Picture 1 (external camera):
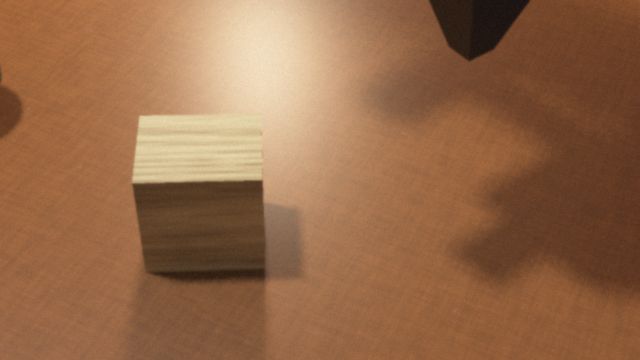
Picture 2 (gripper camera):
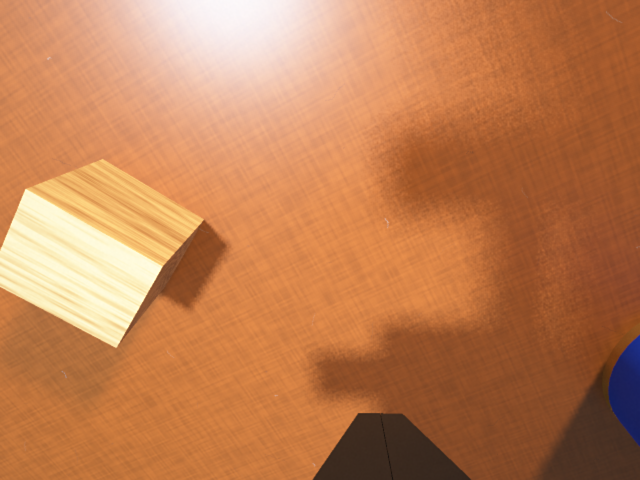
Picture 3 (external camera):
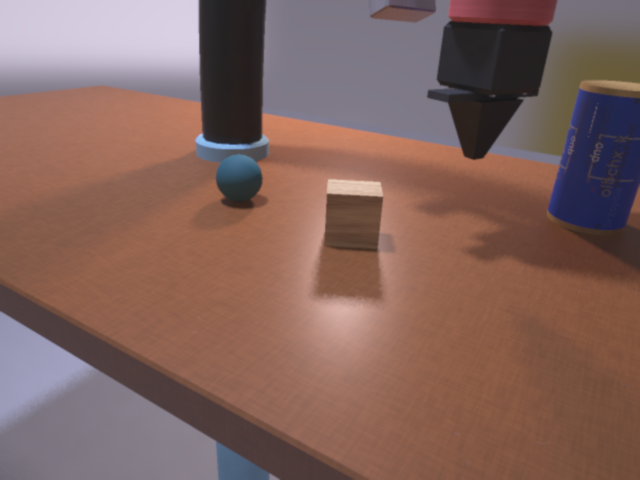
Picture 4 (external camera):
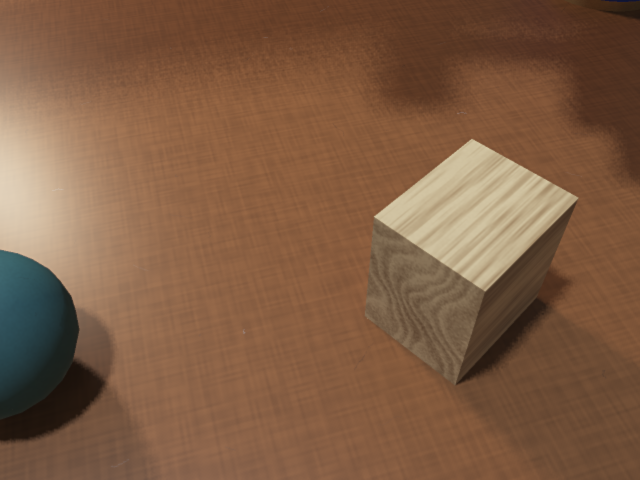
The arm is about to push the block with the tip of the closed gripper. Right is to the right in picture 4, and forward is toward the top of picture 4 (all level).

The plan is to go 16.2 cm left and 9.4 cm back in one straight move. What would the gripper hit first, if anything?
Nothing
